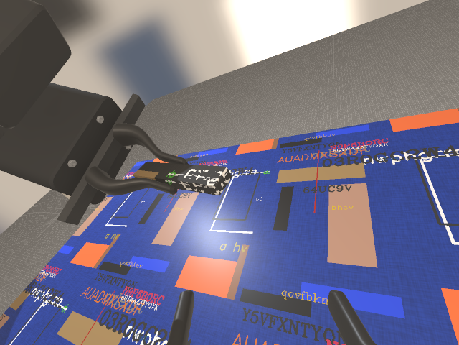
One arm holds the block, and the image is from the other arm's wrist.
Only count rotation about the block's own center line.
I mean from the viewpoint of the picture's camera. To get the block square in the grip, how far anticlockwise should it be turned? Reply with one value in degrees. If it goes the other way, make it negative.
19

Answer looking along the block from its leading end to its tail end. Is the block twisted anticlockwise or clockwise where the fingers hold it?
Clockwise
